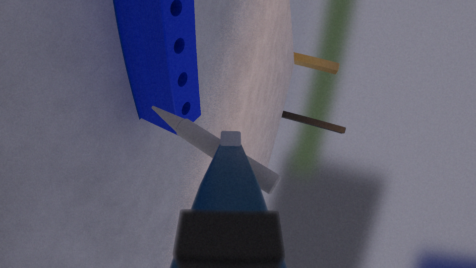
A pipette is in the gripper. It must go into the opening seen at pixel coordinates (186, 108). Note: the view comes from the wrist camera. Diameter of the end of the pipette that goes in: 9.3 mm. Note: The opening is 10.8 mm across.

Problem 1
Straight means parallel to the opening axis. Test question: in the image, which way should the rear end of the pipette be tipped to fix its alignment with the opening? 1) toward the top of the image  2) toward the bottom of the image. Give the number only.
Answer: 1
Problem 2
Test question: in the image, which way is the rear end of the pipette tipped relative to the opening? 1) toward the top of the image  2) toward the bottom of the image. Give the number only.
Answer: 2
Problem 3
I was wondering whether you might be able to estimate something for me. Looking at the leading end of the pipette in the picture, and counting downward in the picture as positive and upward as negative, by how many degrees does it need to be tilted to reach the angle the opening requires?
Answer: +8.3°
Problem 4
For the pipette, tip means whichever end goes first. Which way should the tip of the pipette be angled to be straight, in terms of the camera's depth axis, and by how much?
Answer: Away from the camera, 1.5°
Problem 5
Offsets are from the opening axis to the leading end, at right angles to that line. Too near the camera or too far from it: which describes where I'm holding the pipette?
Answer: Too near the camera.
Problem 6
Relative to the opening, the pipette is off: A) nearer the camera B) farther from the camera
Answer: A
